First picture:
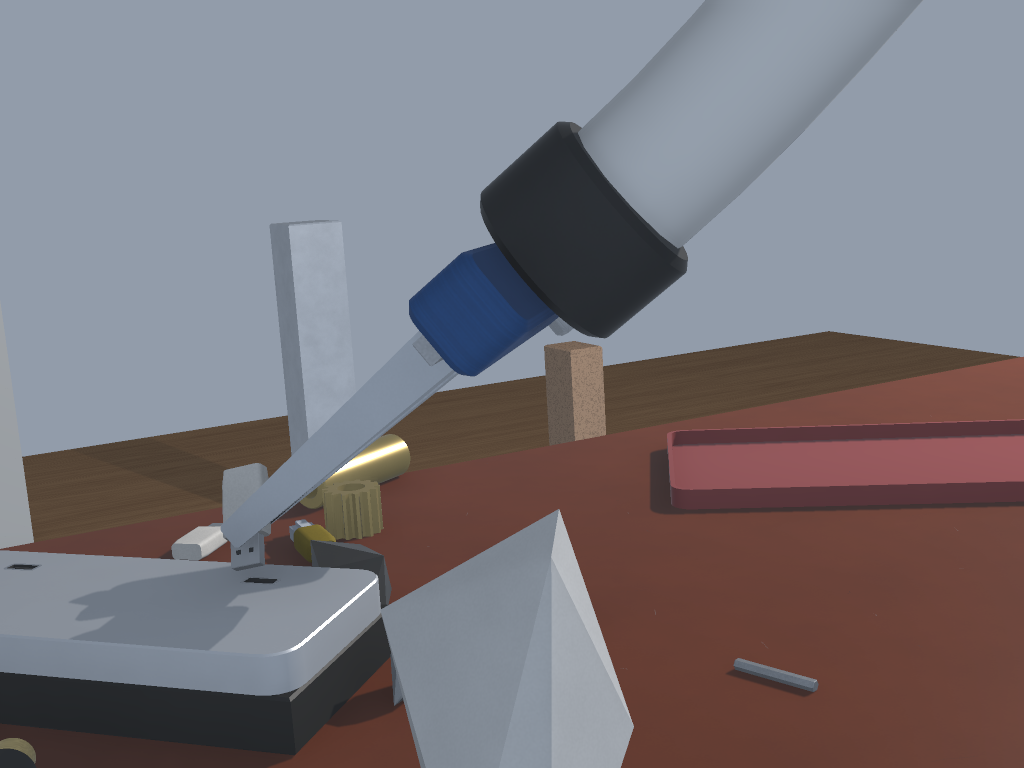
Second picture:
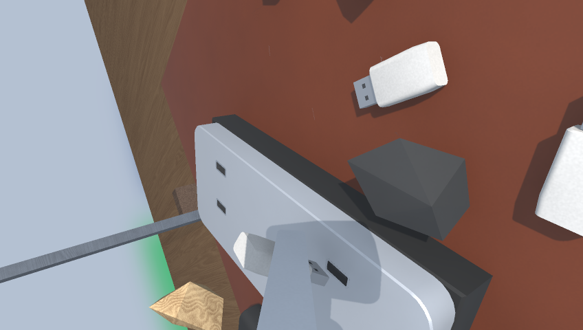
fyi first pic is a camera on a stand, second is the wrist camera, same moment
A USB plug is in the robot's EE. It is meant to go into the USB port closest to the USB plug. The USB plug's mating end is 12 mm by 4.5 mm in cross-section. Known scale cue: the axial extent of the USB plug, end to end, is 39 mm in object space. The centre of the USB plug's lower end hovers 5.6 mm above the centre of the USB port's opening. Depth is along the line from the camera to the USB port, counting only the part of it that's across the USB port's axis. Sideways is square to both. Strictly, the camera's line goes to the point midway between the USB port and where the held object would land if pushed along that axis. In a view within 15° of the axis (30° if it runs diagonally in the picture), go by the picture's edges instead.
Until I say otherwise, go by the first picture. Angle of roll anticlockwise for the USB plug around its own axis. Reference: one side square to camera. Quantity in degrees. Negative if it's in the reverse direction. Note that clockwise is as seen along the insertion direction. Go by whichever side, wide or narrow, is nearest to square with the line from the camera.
-28

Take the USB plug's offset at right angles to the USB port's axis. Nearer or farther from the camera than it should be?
farther

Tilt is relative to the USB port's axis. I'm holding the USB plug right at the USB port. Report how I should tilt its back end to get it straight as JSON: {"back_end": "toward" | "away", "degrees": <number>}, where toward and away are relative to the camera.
{"back_end": "toward", "degrees": 35}

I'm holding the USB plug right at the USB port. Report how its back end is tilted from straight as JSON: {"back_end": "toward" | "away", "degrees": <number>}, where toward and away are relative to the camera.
{"back_end": "away", "degrees": 35}

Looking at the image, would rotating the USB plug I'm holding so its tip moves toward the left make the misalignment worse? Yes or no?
Yes

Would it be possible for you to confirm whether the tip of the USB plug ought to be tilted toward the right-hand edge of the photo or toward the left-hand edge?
It ought to be tilted toward the right-hand edge.

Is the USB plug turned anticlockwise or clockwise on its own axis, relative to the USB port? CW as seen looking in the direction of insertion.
anticlockwise
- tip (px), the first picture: [248, 567]
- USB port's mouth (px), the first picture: [260, 580]
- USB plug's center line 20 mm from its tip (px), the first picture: [246, 516]
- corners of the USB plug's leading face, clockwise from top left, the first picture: [230, 568], [259, 562], [265, 565], [236, 571]
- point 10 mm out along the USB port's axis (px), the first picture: [258, 555]
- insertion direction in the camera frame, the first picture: [0.06, 0.98, 0.18]
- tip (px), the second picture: [320, 274]
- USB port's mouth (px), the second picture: [336, 273]
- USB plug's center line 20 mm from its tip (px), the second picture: [284, 262]
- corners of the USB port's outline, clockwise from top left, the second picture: [327, 260], [348, 277], [346, 286], [326, 268]
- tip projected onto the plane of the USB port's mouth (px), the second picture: [330, 269]
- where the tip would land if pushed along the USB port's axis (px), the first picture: [249, 581]

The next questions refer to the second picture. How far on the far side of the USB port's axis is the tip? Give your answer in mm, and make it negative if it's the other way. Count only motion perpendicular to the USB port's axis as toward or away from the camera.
+3

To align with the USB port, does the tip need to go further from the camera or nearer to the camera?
nearer
